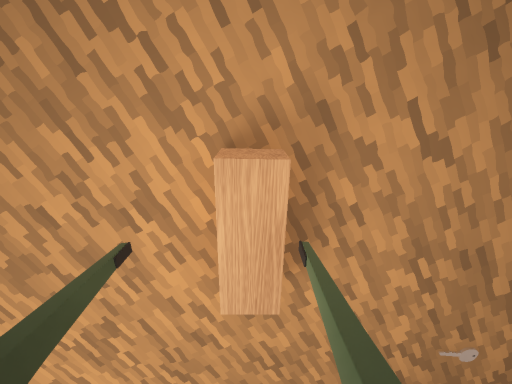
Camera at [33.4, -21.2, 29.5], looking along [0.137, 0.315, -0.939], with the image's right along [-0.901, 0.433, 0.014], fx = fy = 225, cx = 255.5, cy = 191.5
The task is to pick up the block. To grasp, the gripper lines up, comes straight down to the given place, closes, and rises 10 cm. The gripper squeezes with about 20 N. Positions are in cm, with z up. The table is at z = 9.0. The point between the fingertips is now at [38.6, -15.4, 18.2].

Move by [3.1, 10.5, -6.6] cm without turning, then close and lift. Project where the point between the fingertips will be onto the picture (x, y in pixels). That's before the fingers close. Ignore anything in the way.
[249, 299]

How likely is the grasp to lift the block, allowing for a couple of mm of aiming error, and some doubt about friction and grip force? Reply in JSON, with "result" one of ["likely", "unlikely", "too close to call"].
{"result": "too close to call"}

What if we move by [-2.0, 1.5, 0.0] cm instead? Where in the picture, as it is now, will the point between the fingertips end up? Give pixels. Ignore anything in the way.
[257, 253]

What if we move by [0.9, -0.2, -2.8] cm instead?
[208, 225]
